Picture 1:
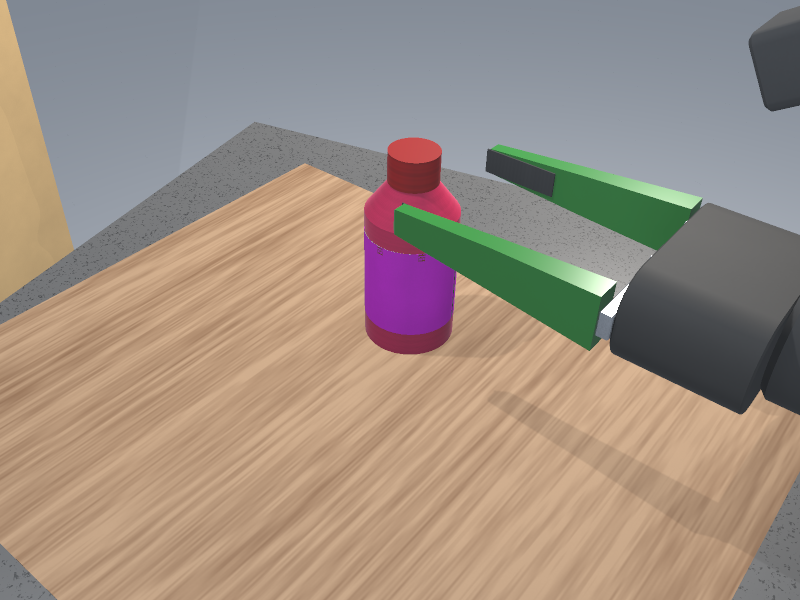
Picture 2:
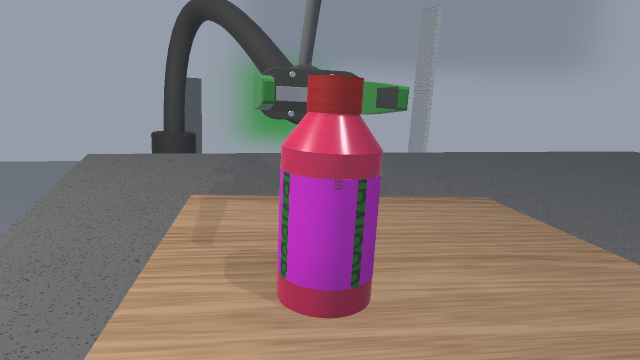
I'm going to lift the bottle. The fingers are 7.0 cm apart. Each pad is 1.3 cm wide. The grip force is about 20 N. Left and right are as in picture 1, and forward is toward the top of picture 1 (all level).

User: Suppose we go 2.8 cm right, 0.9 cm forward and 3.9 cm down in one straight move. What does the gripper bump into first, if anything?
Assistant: Nothing
